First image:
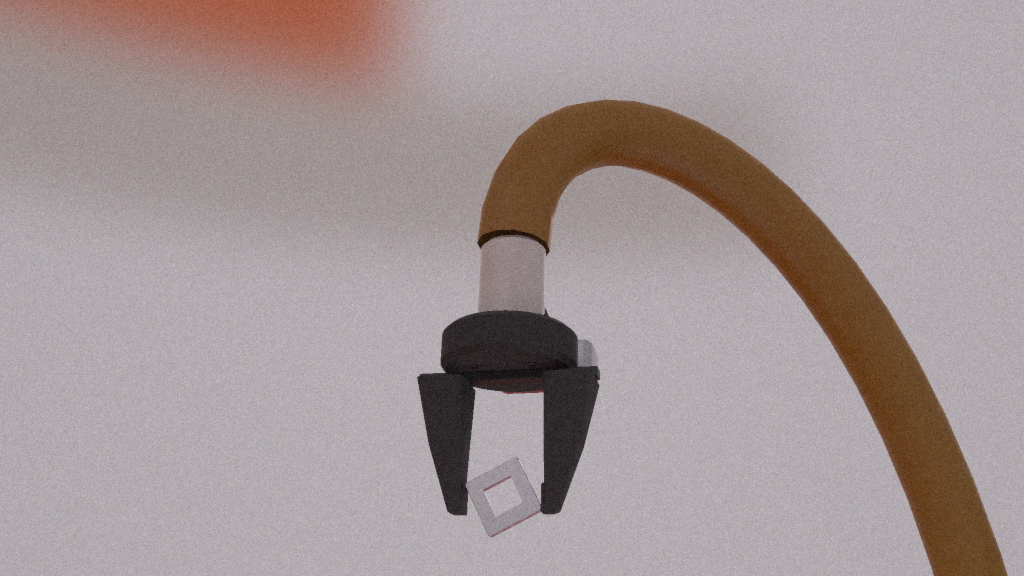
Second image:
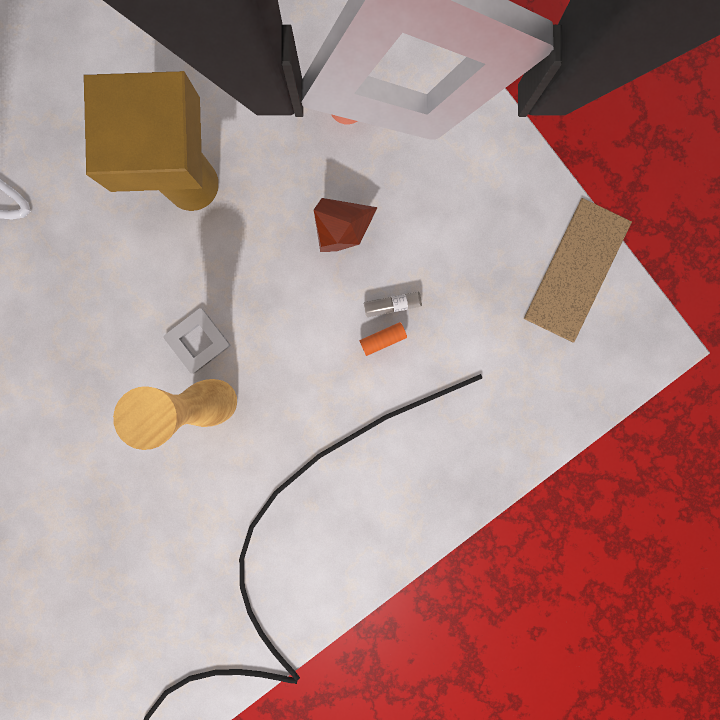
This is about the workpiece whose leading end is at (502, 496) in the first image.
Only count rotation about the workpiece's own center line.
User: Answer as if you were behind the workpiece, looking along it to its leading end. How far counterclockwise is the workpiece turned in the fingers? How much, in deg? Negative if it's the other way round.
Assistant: -27
